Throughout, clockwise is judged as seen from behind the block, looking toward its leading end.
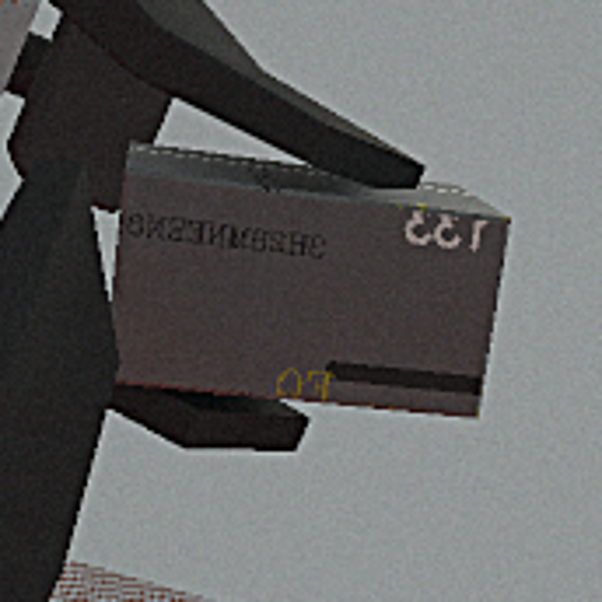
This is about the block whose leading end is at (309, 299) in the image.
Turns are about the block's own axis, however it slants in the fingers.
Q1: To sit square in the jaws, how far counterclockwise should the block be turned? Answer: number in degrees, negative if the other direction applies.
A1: 16.4
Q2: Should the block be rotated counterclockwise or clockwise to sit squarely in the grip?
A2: Counterclockwise
